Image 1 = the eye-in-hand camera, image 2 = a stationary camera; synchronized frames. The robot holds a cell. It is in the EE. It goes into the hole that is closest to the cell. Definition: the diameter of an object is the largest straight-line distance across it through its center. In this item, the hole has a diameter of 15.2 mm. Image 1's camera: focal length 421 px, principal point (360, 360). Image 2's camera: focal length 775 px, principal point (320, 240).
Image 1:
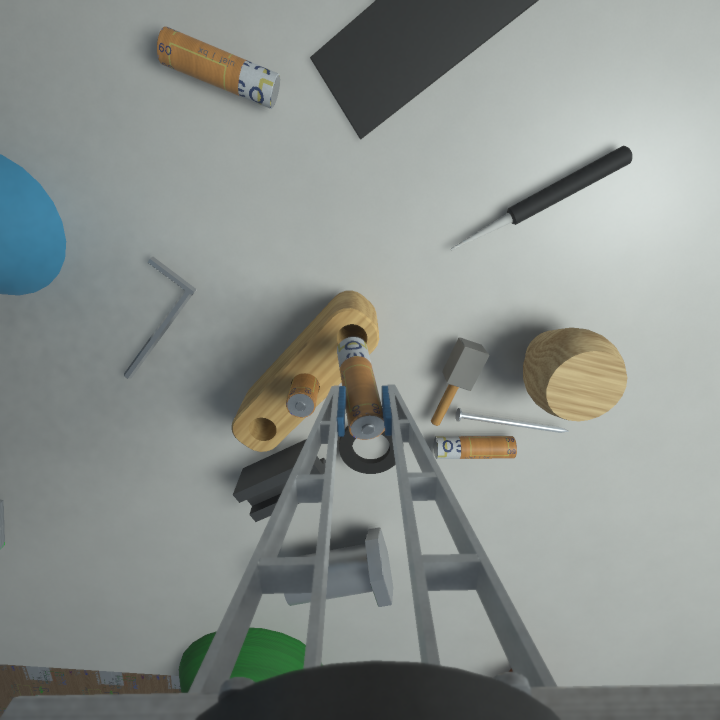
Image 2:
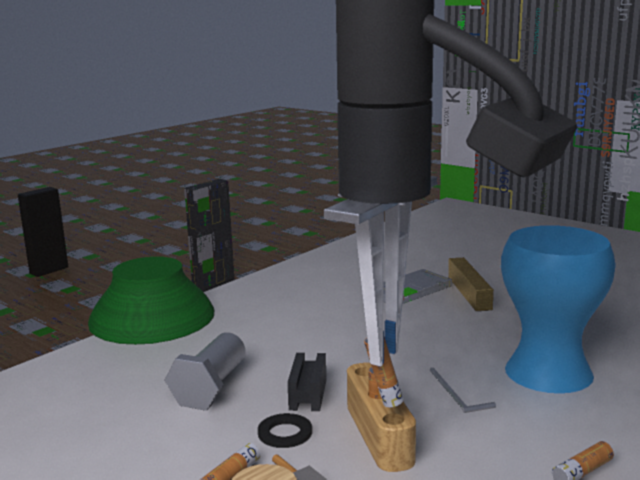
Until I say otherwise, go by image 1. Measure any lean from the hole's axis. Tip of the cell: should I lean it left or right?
Right.
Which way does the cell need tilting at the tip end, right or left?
Right
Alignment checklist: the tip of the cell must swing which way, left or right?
right
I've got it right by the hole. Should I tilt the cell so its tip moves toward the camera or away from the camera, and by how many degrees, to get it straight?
Tip away from the camera, 14°
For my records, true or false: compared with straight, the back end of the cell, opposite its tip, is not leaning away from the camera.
False
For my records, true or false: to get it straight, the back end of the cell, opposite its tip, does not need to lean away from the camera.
True
